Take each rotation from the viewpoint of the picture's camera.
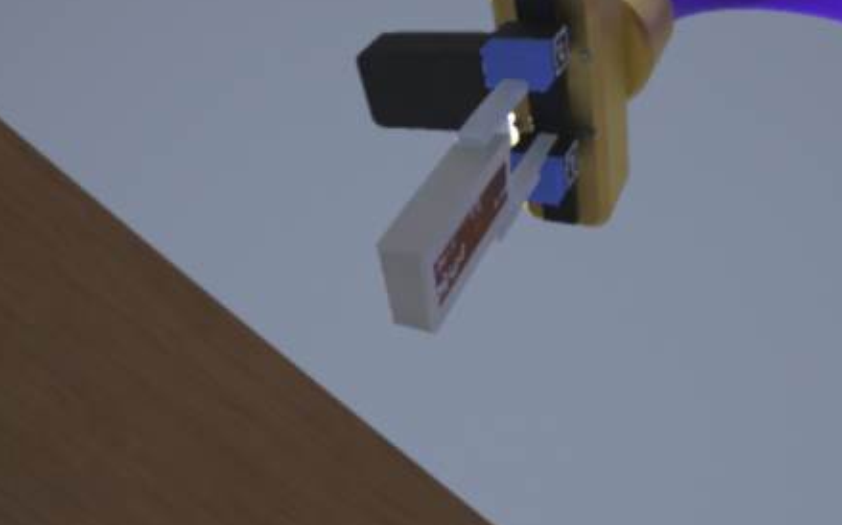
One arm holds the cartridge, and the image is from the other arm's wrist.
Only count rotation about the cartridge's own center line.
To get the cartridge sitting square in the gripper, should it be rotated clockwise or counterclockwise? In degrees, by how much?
Counterclockwise, 6.0°
